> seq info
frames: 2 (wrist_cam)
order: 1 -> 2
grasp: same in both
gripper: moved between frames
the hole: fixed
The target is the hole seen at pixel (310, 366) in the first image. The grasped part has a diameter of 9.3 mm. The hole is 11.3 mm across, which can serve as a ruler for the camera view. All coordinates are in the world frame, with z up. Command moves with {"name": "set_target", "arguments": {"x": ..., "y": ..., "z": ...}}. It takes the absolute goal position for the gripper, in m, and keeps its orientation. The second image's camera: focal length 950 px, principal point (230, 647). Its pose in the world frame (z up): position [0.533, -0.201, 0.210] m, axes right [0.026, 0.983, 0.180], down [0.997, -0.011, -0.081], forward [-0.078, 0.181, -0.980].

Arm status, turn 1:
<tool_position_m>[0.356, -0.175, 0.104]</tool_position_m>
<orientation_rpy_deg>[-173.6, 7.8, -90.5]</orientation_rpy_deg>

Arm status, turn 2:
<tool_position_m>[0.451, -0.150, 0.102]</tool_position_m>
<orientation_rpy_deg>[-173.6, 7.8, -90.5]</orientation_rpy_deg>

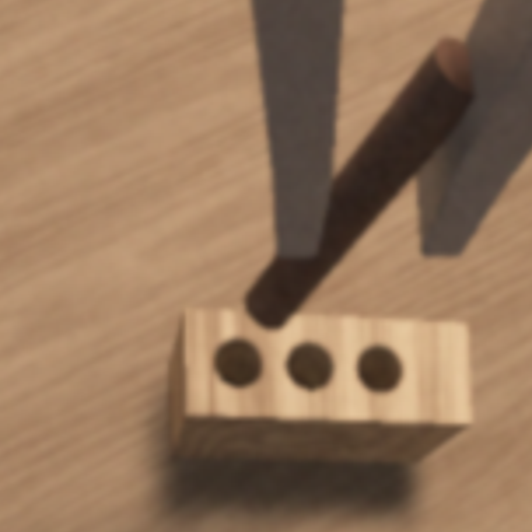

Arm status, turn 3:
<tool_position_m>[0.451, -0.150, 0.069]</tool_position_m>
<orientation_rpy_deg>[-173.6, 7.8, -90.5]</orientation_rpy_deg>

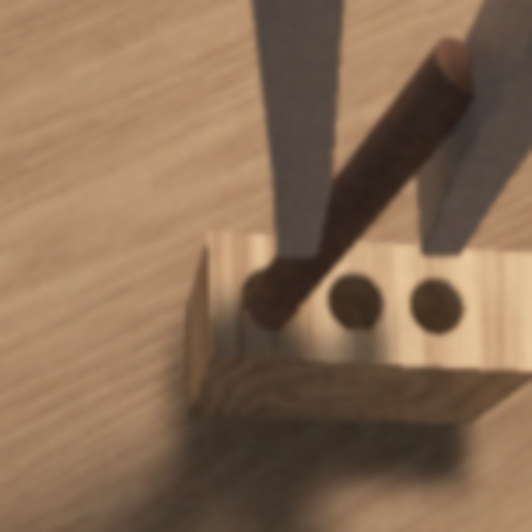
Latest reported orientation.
[-173.6, 7.8, -90.5]
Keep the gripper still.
{"name": "set_target", "arguments": {"x": 0.451, "y": -0.150, "z": 0.069}}
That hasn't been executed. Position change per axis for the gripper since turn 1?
[0.095, 0.025, -0.035]
